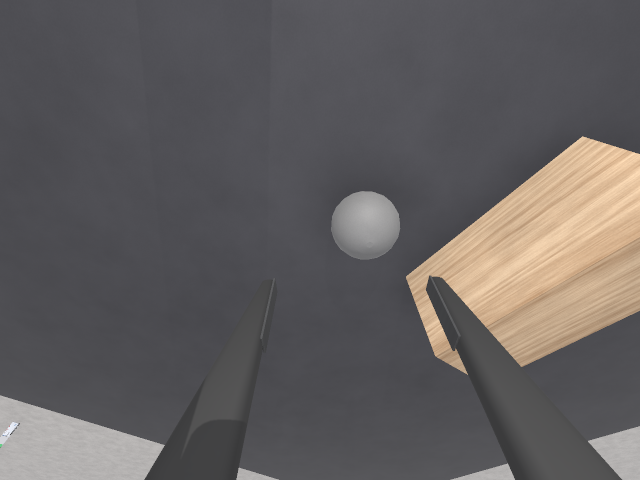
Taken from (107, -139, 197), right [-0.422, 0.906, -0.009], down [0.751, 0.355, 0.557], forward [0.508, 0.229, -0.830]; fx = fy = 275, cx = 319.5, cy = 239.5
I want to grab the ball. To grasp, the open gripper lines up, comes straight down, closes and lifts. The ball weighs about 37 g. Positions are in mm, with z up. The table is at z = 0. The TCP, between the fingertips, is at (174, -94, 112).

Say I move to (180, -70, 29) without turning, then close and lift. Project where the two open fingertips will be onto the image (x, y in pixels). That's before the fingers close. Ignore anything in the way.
(322, 220) and (412, 218)

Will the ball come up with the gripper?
Yes
